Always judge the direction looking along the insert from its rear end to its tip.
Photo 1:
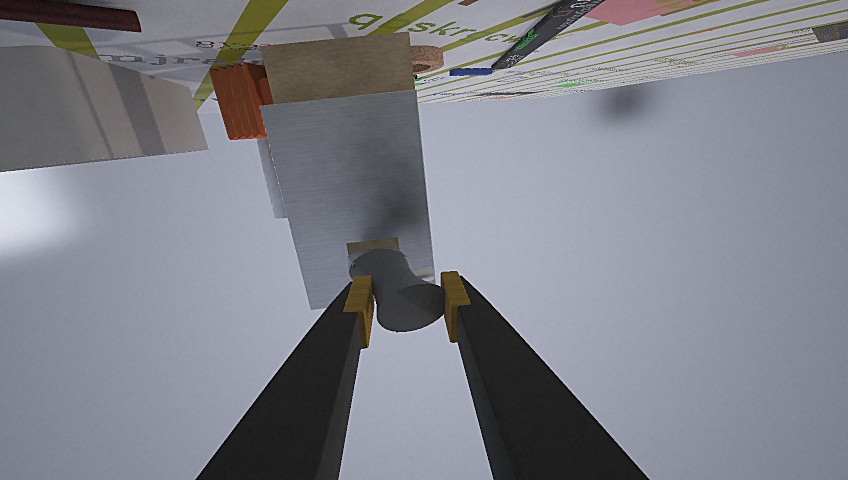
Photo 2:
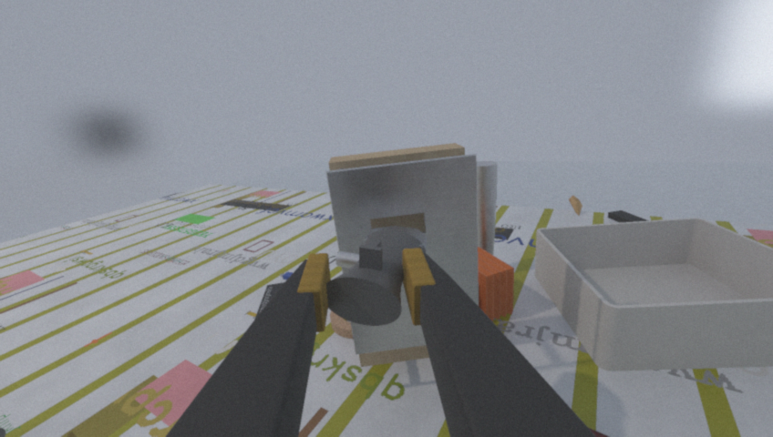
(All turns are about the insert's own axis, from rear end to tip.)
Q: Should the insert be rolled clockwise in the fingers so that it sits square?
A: No
